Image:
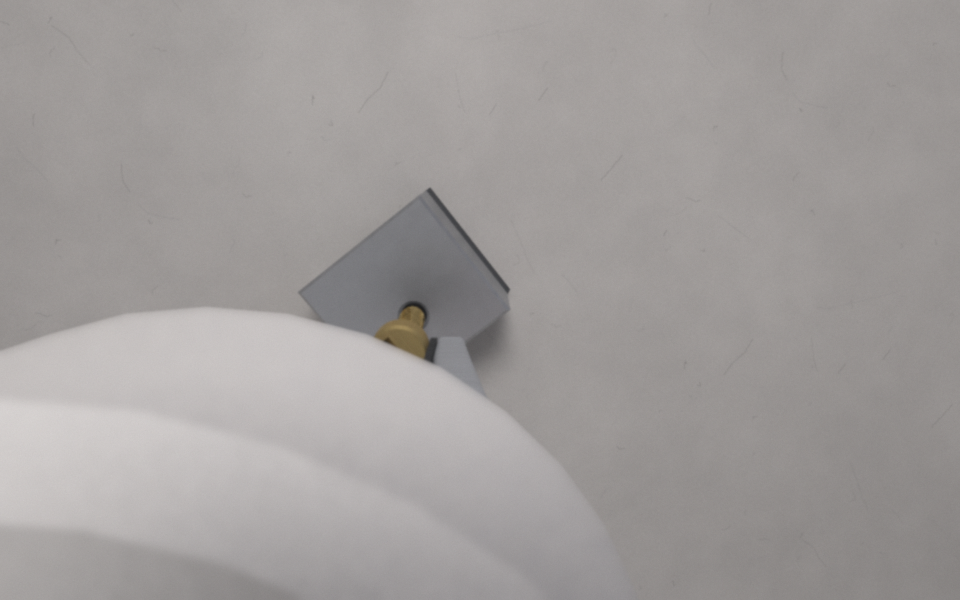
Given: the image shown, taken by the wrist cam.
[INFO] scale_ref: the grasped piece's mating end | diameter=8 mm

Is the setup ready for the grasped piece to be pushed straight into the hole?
Yes. It's lined up and straight, so slide it straight in.
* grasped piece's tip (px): (412, 318)
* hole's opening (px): (413, 316)
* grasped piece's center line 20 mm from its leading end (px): (406, 334)
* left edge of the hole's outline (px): (400, 316)

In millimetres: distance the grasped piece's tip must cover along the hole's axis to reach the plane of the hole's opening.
Can't tell exactly when looking along the axis: probably 0 to 17 mm. A look from the side would settle it.
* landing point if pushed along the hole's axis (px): (413, 316)
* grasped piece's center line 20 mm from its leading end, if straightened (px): (405, 334)
